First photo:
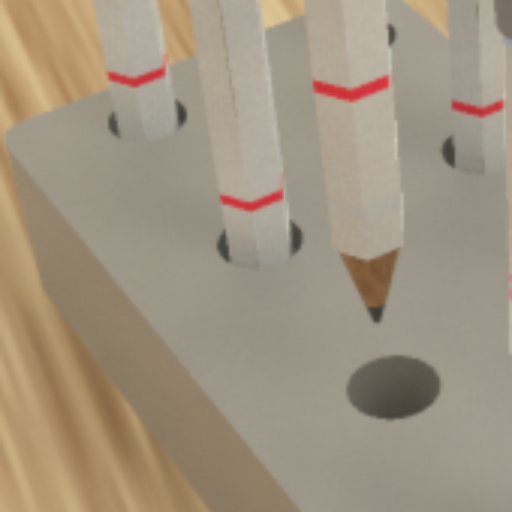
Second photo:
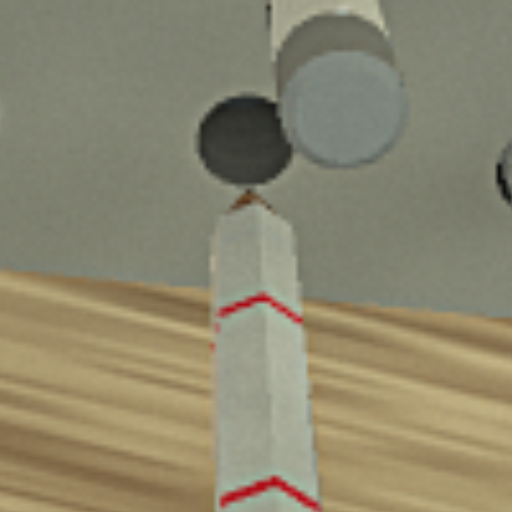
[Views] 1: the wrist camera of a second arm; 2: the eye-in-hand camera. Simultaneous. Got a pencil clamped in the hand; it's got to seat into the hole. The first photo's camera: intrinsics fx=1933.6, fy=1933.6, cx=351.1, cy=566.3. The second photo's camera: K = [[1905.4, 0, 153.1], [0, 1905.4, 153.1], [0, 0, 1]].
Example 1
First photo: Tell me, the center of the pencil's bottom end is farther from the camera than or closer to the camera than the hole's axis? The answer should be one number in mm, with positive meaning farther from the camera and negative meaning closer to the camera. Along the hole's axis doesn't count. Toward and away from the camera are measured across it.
-0.7
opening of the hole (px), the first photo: (393, 387)
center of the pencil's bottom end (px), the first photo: (376, 320)
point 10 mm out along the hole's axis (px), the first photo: (388, 327)
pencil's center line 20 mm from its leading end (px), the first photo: (363, 186)
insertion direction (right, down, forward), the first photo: [0.08, 0.68, 0.73]
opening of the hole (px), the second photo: (246, 141)
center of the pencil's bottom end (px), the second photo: (248, 192)
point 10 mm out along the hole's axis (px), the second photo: (249, 174)
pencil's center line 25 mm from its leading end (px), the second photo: (254, 291)
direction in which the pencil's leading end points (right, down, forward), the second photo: [0.02, -0.39, 0.92]
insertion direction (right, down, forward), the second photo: [0.01, -0.40, 0.92]
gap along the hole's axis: 11.8 mm
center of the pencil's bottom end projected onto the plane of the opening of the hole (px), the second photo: (245, 152)
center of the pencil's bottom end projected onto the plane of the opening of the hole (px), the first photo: (383, 391)
